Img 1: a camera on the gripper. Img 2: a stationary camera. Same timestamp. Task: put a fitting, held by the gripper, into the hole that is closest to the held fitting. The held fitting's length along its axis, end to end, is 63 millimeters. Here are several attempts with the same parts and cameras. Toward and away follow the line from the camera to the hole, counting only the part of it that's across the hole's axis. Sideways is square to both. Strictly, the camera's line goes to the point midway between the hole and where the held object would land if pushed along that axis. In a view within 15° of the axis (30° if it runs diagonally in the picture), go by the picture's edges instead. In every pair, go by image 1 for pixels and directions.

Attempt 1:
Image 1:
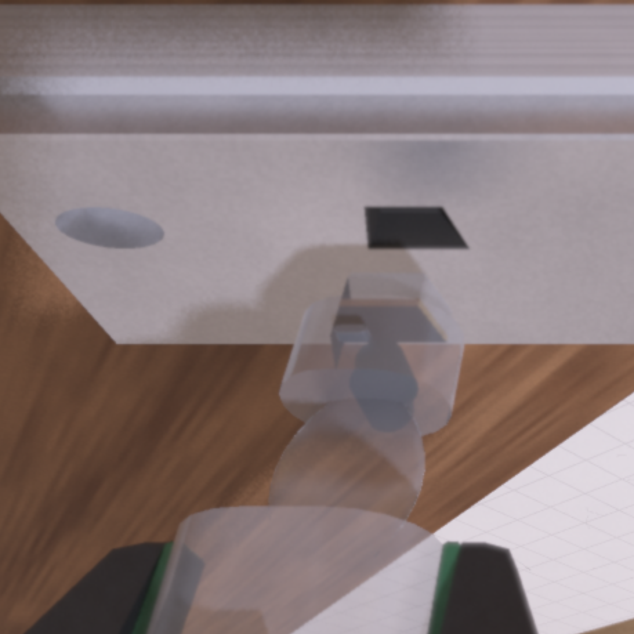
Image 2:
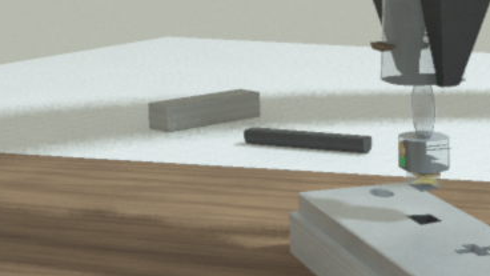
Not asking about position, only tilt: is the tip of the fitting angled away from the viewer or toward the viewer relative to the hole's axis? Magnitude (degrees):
0°
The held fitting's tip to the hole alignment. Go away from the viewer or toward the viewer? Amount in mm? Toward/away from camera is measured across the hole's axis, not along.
0.0 mm
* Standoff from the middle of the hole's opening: 10.5 mm

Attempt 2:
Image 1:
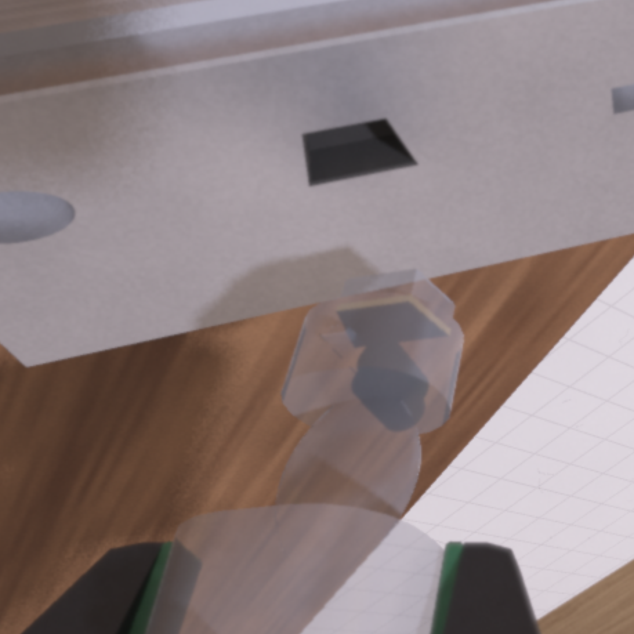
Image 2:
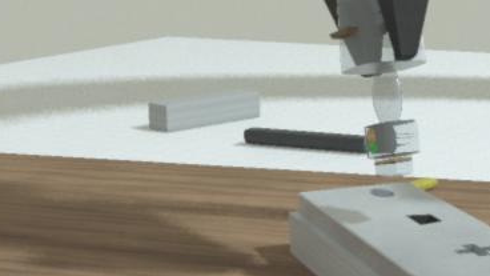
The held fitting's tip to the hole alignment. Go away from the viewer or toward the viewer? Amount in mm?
Toward, 9.5 mm
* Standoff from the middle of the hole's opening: 15.3 mm
